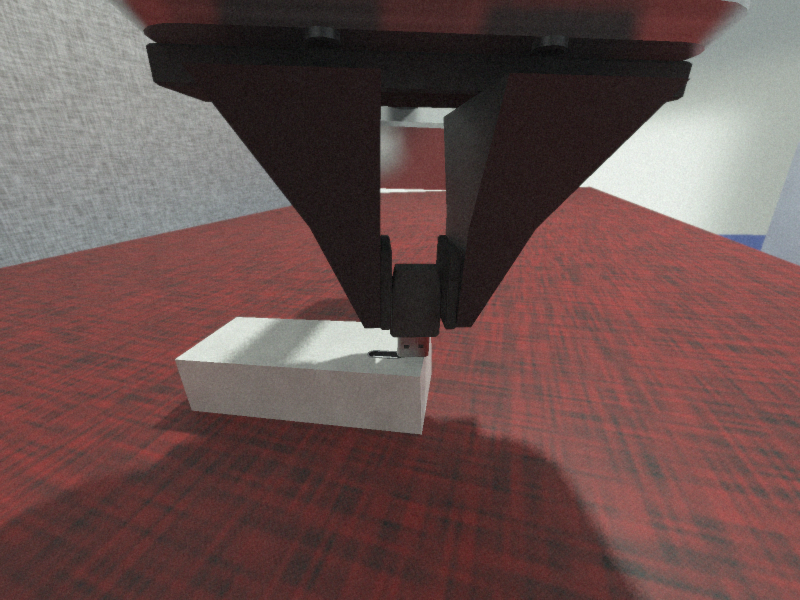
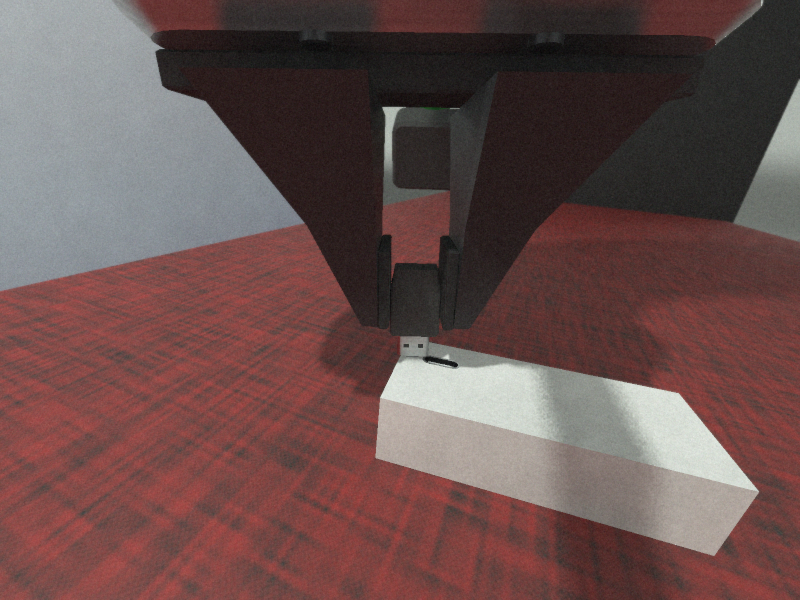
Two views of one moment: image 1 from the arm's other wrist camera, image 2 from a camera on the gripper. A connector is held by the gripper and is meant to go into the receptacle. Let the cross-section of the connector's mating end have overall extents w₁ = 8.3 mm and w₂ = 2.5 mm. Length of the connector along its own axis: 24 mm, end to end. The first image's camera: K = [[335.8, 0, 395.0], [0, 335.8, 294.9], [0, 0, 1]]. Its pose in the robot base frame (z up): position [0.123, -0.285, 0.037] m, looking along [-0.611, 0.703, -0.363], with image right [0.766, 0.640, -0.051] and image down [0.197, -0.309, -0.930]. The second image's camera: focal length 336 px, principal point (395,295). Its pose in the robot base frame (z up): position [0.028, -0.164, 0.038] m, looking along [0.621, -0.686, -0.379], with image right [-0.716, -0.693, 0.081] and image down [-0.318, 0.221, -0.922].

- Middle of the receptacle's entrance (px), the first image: (384,354)
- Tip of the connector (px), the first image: (412,355)
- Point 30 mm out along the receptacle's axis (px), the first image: (376,244)
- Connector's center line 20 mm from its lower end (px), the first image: (415,283)
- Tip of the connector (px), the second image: (412,354)
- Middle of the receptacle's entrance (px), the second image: (441,362)
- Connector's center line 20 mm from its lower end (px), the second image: (415,283)
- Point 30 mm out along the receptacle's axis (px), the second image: (458,249)
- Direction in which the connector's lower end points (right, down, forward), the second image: [-0.02, 0.93, 0.37]
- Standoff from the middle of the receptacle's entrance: 0 mm
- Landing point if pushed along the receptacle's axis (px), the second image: (412,355)
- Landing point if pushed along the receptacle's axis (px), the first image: (412,356)
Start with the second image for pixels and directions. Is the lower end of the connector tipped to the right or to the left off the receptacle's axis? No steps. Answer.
Right
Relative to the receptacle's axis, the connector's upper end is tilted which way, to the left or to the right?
Left
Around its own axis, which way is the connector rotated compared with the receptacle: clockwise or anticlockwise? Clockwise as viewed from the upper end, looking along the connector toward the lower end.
Anticlockwise
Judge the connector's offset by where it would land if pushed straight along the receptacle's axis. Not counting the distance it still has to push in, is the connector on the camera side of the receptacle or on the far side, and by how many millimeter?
On the far side, 1 mm.
